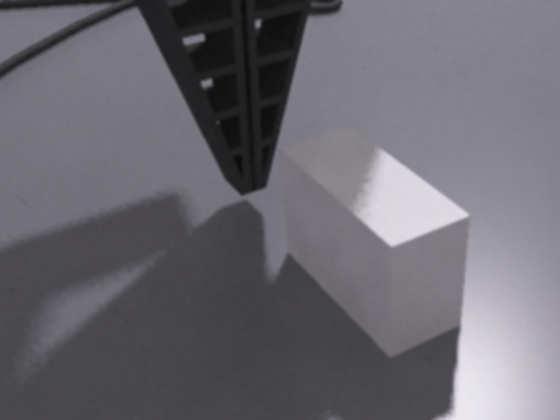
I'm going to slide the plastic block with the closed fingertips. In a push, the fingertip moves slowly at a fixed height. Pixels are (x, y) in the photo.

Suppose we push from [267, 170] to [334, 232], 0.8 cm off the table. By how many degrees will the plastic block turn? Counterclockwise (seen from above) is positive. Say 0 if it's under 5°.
0
